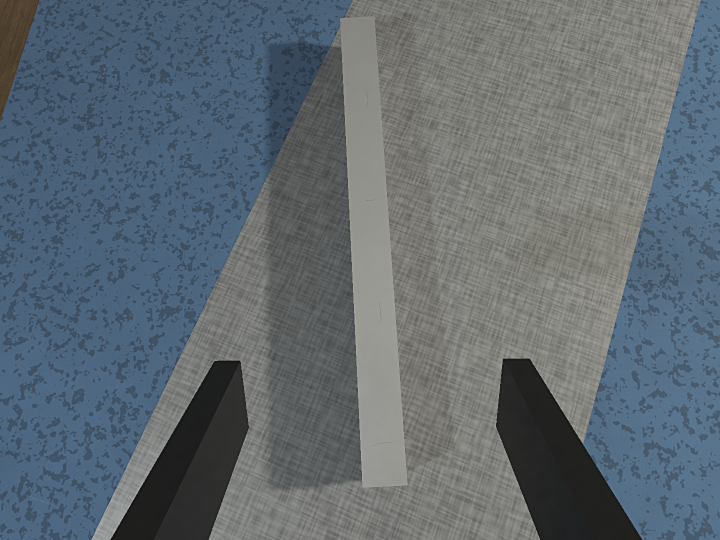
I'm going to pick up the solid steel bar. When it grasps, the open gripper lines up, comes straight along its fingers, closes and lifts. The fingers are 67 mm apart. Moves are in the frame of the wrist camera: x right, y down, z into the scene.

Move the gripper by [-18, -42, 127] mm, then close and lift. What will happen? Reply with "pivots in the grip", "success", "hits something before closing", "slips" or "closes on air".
success
